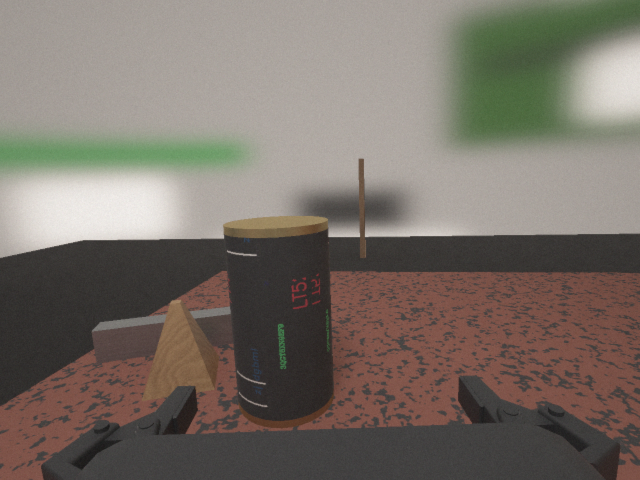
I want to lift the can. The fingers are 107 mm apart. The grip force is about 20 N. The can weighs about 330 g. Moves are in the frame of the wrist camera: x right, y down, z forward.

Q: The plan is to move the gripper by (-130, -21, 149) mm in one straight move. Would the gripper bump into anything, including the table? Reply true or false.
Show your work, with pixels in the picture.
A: Path of the gripper's tip: (327, 393) to (168, 289)
Height above the table: 61 mm to 61 mm
After 90 mm, a finger hits the can at (317, 332).
Answer: true
